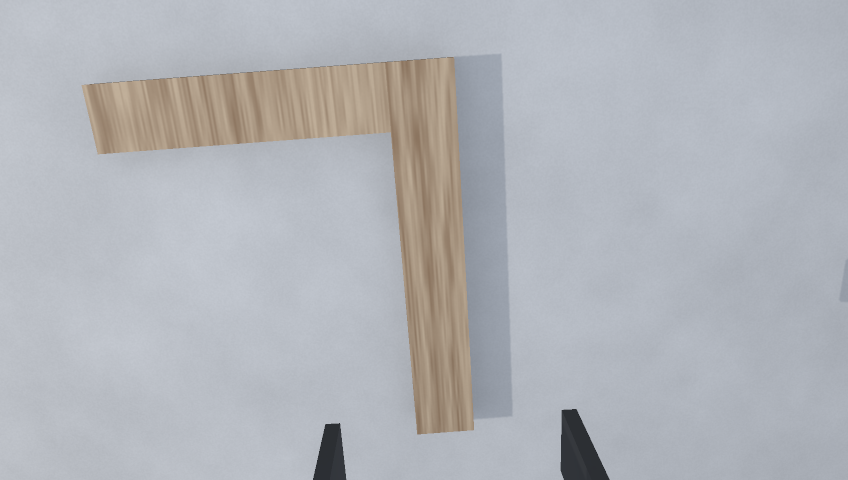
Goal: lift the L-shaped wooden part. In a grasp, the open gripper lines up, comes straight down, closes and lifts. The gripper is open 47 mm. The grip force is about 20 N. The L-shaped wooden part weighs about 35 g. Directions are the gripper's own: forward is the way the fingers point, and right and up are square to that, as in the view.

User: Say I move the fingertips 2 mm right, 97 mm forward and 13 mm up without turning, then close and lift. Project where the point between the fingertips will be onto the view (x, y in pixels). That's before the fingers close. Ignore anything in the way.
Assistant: (437, 247)

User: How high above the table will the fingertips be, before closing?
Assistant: 7 mm

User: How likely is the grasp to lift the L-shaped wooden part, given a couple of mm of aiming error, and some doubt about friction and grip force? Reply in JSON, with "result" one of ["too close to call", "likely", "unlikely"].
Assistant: {"result": "likely"}

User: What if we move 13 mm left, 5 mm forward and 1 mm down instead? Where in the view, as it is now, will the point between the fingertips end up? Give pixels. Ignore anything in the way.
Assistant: (391, 438)

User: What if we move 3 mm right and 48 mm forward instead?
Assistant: (449, 341)

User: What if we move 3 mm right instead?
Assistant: (465, 444)

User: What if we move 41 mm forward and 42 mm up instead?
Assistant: (435, 211)

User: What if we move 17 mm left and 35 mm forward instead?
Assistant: (380, 368)

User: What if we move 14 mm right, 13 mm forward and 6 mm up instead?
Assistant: (506, 387)
